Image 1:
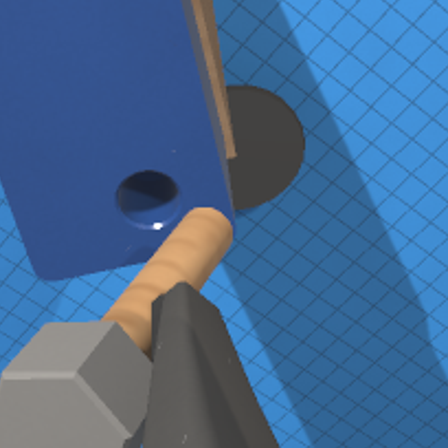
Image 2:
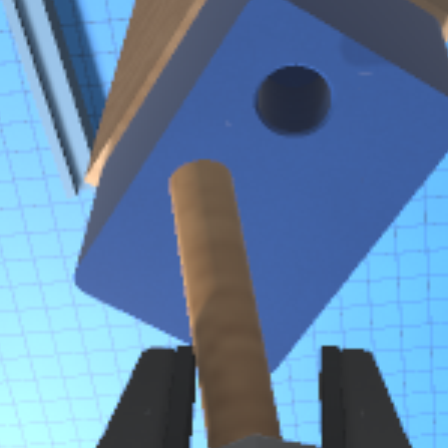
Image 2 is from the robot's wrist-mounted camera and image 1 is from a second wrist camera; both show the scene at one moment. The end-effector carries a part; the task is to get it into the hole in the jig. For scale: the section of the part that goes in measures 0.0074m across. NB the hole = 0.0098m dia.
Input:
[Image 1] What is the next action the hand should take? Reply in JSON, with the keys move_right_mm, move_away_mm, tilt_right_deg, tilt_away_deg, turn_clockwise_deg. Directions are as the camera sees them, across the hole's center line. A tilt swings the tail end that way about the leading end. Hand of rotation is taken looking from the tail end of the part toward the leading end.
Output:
{"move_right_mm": -8.3, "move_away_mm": 7.5, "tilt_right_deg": 20, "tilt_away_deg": 7, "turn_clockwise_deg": 0}
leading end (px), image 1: (207, 232)
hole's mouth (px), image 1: (148, 200)
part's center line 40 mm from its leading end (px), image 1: (92, 387)
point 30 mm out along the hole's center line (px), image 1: (148, 312)
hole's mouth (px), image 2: (294, 101)
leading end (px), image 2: (200, 181)
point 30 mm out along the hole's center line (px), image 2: (297, 216)
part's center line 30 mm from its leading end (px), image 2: (237, 400)
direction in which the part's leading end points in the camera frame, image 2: [-0.16, -0.76, 0.62]
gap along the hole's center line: 22.4 mm
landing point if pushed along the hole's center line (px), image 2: (210, 99)
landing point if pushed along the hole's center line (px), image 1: (200, 155)
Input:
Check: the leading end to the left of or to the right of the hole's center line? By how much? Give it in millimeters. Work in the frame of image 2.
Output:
left, 11.2 mm
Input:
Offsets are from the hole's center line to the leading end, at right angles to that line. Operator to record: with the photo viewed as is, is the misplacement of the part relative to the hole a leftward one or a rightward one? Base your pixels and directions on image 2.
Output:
Leftward
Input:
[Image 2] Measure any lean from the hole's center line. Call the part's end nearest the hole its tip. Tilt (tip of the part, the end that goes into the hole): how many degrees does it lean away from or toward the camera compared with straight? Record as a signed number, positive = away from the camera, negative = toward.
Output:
-19°
